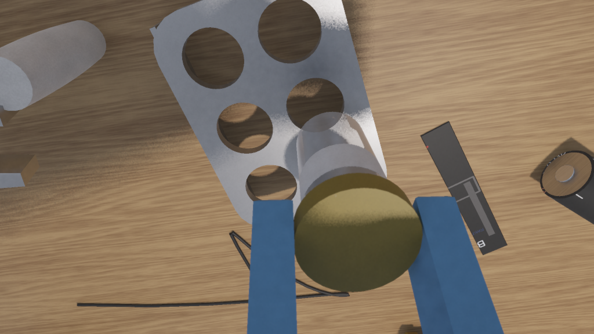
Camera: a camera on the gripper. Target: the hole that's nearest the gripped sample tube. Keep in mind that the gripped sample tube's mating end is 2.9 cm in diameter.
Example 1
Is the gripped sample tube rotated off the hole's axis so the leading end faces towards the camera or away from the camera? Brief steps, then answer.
If it were straight, the gripped sample tube would be seen about 28° from end-on
It's seen about 25° from end-on
Its back end leans 28 - 25 = 3° towards the camera, so its leading end points away from the camera
So: away

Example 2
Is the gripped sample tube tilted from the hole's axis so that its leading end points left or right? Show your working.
Leading end at [330, 143]
50 mm back along its center line: [348, 208]
If it were straight, that would be at [343, 217]
The difference has a component of 5.9 px right
At about 3.24 px/mm, that's 5.9 / 3.24 = 1.8 mm
Its back end leans asin(1.8 / 50) = 2° that way, so its leading end points left
So: left

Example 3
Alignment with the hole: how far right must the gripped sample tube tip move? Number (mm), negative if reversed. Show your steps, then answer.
Leading end at [330, 143], hole at [315, 106]
Gap along the axis ≈ 42.0 mm
Pushed straight in, it lands at [323, 106]
Its miss has a component of 8.4 px right
Scale that way ≈ 1.95 px/mm
Offset = 8.4 / 1.95 = 4.3 mm
So: -4.3

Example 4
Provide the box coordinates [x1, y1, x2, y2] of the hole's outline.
[286, 77, 344, 132]

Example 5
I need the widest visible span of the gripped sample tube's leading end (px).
62 px

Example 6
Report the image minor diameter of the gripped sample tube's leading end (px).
56 px

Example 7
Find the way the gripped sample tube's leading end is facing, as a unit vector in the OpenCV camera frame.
[-0.03, -0.45, 0.89]

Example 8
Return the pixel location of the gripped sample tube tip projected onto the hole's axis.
[320, 143]
